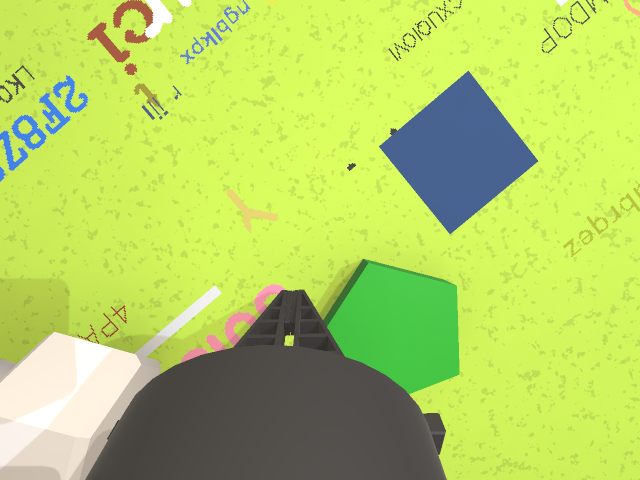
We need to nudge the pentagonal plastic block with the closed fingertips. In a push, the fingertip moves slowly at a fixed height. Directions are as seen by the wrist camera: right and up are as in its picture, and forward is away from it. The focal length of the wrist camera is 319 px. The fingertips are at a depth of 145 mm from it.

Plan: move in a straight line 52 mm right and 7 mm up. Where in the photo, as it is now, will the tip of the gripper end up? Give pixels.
(408, 280)

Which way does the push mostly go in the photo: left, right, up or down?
right

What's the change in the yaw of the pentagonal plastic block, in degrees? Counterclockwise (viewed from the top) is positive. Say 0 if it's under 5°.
-38

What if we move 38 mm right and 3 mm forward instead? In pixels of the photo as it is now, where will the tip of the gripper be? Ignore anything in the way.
(375, 295)

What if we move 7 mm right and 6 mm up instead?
(308, 282)
